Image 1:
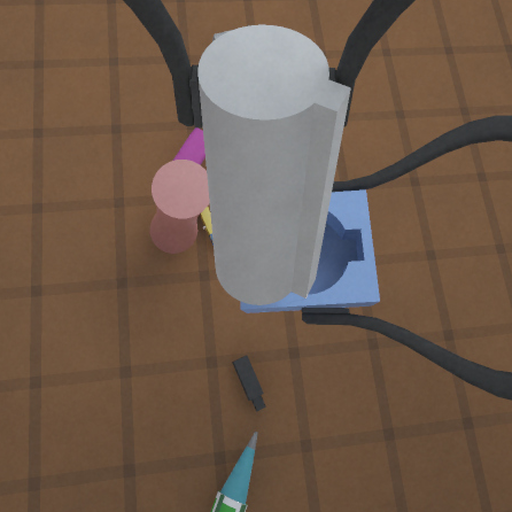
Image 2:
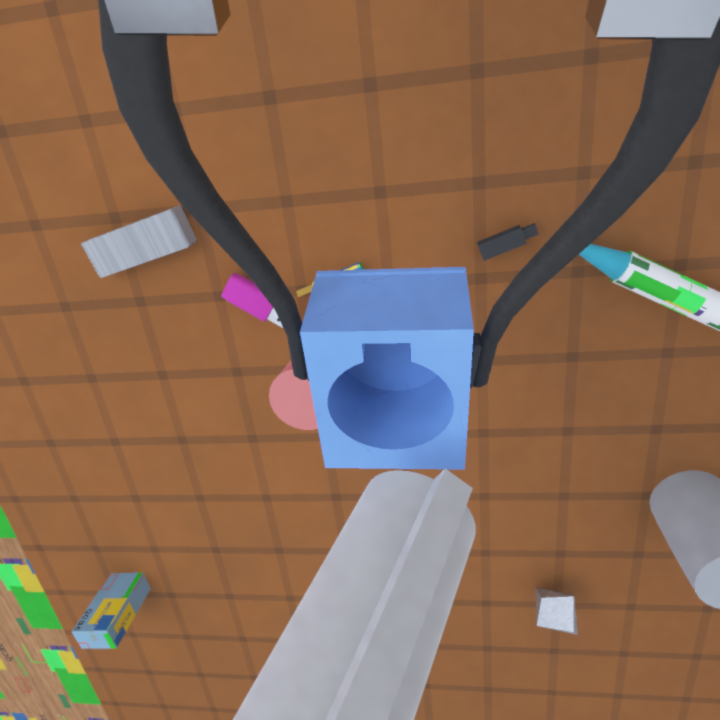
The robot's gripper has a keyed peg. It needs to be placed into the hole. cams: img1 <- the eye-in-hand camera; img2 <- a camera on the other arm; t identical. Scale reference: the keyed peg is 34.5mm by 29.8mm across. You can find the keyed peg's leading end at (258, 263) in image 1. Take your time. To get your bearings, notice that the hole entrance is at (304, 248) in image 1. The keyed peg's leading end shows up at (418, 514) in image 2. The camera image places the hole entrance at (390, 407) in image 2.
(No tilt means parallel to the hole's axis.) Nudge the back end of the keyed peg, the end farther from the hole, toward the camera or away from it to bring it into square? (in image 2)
Away from it
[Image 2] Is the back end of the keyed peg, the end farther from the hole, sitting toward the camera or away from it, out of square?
Toward the camera
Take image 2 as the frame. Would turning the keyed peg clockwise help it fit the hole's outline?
No.
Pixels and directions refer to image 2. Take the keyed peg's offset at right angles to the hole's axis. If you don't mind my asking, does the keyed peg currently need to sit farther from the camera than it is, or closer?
closer
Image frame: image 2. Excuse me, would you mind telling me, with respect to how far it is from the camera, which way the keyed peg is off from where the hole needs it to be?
Too far from the camera
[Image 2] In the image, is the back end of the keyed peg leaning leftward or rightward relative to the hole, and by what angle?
Leftward, 20°
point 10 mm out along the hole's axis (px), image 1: (305, 244)
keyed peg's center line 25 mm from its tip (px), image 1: (259, 227)
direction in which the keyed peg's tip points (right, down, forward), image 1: [0.02, 0.64, 0.77]
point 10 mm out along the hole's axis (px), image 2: (388, 434)
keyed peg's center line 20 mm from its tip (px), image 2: (389, 579)
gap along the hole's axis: 22 mm
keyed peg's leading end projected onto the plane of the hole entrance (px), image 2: (418, 449)
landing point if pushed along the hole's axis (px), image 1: (261, 270)
